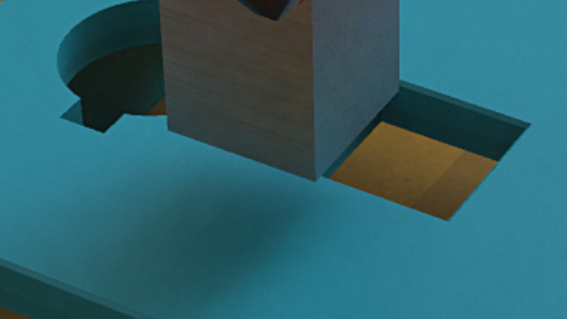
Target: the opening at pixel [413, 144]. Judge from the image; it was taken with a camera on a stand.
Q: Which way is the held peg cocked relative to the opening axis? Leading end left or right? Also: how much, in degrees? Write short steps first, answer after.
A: Leading end at [284, 110]
10 mm back along its center line: [281, 11]
If it were straight, that would be at [281, 11]
The difference has a component of 0.2 px right
At about 12.41 px/mm, that's 0.2 / 12.41 = 0.0 mm
Its top leans asin(0.0 / 10) = 0° that way
Answer: 0°
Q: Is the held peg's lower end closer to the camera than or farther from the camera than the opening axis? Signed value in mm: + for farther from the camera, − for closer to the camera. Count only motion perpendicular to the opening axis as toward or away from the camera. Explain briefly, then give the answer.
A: Leading end at [284, 110], opening at [413, 144]
Gap along the axis ≈ 7.2 mm
Pushed straight in, it lands at [286, 177]
Its miss has a component of 31.8 px closer to the camera
Scale that way ≈ 7.28 px/mm
Offset = 31.8 / 7.28 = 4.4 mm
Answer: -4.4
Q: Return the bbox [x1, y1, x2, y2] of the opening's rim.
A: [297, 75, 526, 217]
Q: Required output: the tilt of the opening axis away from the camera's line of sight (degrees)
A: 52
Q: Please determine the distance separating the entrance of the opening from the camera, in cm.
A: 23.0 cm
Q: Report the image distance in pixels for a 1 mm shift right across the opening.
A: 11.6
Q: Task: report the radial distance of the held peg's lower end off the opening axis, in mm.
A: 11.7
